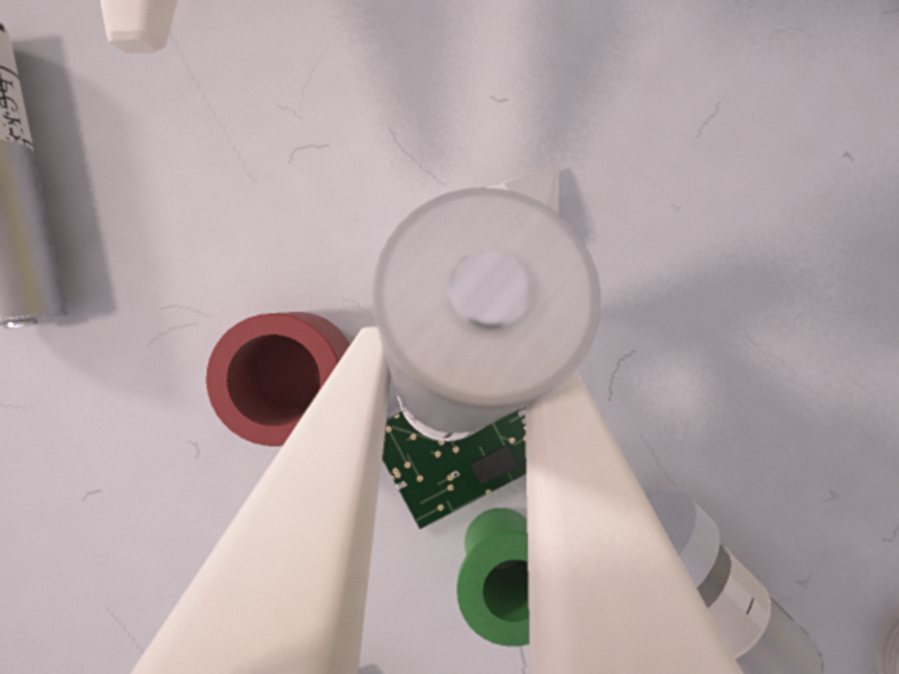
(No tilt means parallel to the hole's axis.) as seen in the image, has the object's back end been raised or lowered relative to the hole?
it's been raised.

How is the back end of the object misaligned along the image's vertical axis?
Tilted up

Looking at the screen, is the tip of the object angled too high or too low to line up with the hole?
Too low

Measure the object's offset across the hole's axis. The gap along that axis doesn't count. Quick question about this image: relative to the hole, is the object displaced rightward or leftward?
It's displaced rightward.

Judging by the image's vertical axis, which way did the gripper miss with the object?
Down
